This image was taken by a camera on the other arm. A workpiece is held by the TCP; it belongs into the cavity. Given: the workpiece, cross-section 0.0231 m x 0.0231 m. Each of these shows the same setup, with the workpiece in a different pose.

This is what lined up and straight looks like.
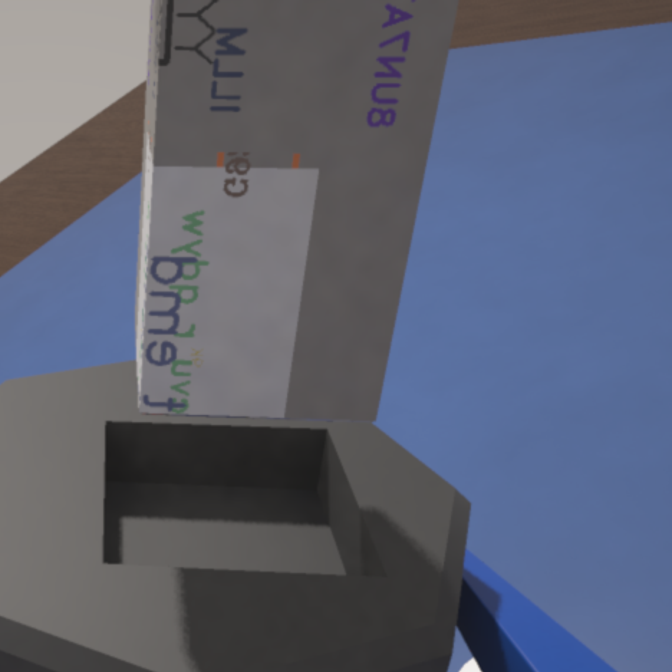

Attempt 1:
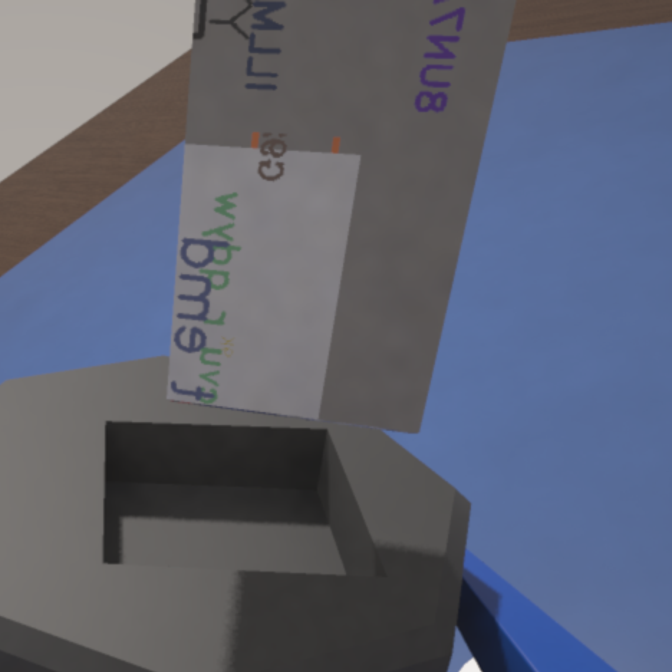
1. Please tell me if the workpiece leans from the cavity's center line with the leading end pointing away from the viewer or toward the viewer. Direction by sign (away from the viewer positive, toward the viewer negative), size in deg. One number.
0

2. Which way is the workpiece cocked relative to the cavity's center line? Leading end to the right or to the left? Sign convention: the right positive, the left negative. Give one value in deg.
0

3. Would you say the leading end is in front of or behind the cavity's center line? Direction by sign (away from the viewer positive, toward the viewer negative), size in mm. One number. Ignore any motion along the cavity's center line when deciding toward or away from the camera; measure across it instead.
-2.5

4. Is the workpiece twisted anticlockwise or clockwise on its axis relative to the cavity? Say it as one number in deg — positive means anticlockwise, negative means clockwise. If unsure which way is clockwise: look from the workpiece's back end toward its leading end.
-12

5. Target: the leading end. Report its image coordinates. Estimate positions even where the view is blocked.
(292, 365)

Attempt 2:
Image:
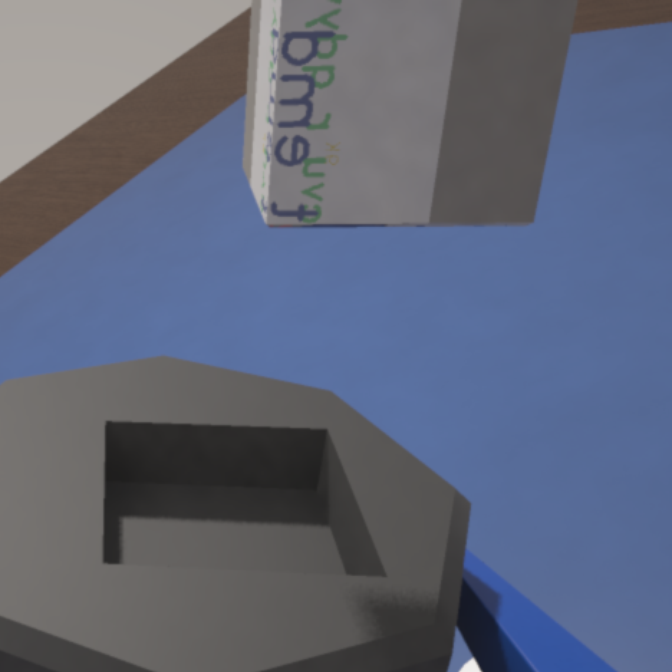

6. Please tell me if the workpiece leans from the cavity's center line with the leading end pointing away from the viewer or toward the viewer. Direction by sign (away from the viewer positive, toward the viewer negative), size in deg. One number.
-1

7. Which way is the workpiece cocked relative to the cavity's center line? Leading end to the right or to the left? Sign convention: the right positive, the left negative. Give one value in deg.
3

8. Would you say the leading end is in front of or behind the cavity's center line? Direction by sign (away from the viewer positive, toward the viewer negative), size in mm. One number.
4.2

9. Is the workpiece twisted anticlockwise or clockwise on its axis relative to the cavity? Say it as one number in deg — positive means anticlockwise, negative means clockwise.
-2

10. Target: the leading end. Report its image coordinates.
(368, 195)

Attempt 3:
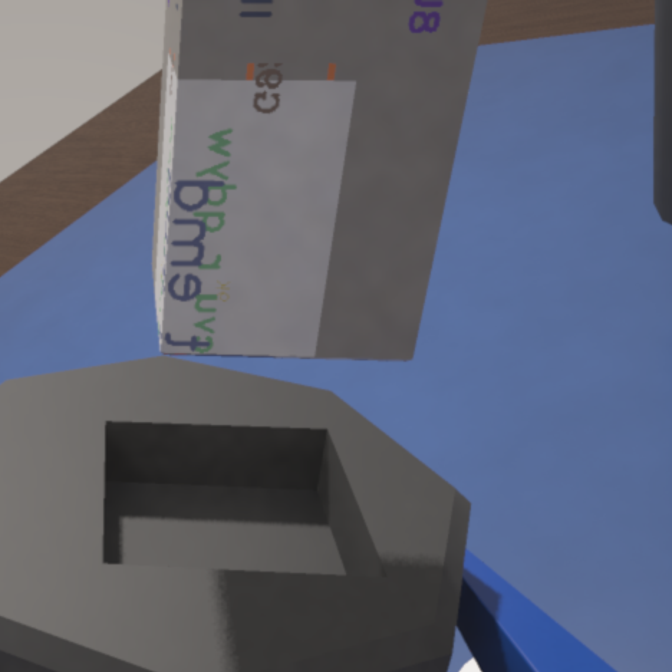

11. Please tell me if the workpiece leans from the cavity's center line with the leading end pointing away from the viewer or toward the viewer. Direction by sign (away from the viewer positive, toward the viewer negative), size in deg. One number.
0

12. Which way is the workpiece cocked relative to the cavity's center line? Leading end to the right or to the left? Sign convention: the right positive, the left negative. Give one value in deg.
0

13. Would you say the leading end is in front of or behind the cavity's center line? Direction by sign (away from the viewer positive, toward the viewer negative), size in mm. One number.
-1.4

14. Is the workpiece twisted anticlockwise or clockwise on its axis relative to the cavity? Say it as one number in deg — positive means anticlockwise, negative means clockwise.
0

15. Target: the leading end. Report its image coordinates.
(266, 309)

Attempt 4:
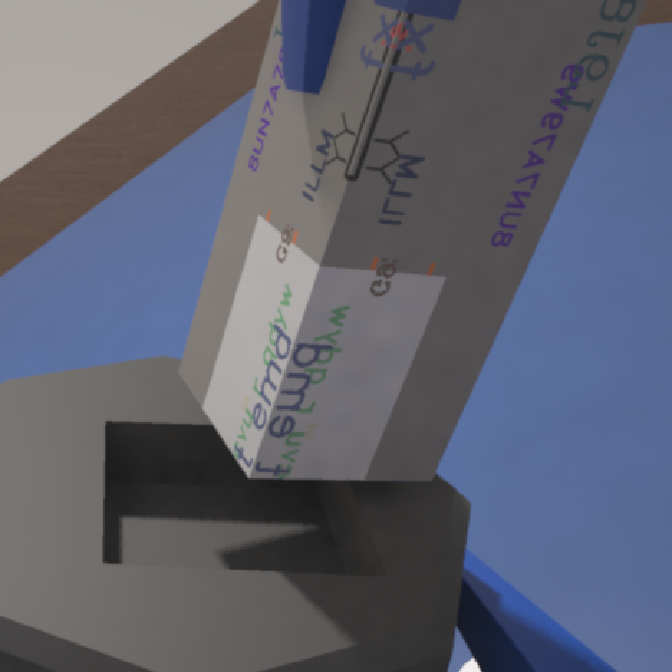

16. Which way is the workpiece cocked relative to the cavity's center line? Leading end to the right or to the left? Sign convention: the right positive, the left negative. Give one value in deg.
-9

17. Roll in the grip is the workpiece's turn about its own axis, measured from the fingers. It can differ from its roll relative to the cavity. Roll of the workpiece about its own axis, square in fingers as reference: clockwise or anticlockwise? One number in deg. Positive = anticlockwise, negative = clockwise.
0

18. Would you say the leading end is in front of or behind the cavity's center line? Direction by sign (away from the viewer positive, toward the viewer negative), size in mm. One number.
8.7

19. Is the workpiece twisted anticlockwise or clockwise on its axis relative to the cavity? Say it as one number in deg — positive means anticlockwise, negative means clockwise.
16

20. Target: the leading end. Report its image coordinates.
(295, 426)

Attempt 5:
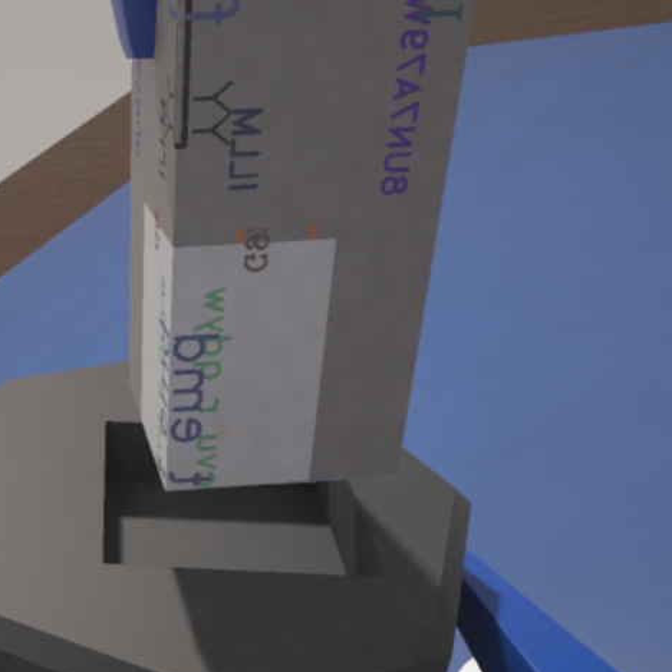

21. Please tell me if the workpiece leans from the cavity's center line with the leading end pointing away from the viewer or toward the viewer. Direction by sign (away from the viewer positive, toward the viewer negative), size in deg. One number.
-1

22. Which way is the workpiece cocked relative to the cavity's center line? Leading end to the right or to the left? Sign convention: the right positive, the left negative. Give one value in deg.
2

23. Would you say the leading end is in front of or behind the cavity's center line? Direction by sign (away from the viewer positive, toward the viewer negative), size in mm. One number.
-3.1

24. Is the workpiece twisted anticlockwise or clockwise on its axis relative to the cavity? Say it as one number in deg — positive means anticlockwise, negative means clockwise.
8

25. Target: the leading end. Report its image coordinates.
(249, 427)

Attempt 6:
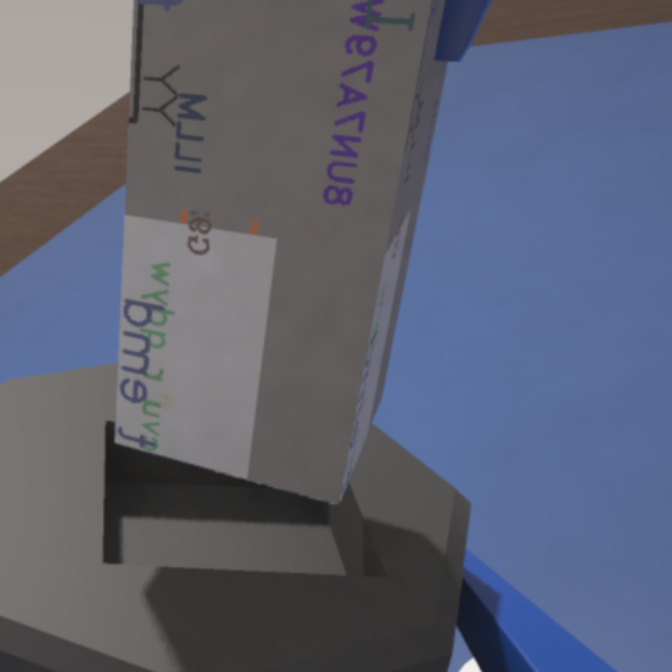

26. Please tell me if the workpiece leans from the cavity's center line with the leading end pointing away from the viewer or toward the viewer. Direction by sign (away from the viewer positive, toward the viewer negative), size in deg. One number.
0

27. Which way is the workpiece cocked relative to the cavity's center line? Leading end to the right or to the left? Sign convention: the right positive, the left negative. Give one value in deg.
0

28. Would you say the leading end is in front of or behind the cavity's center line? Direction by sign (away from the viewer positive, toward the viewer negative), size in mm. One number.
-2.7

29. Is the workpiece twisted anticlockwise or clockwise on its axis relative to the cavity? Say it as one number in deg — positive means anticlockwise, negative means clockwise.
-24

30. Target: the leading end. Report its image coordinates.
(253, 422)

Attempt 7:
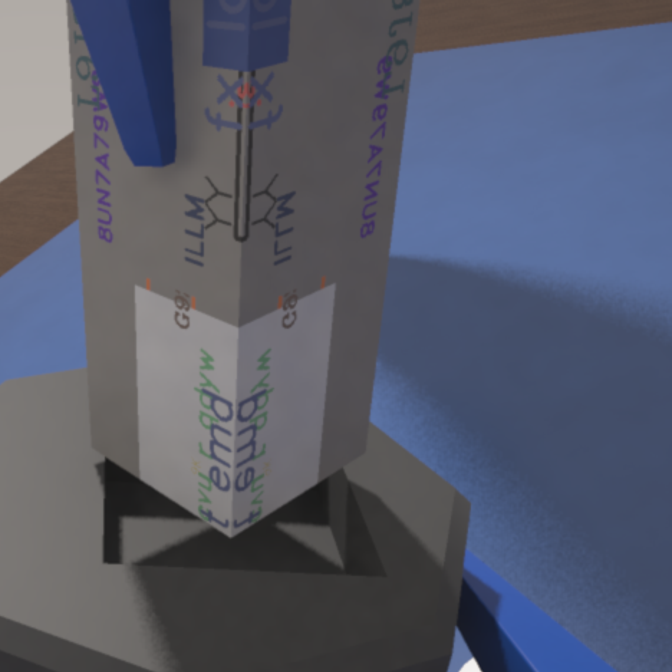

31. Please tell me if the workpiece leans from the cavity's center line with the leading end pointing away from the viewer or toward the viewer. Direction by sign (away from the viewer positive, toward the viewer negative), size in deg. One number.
2

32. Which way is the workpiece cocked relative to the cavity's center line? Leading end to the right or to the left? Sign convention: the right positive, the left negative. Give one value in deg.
4

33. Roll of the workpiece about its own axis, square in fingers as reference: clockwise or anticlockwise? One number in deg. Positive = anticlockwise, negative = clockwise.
-5

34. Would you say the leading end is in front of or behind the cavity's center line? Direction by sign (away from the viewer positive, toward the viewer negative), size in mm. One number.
4.2

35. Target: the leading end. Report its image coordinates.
(225, 453)
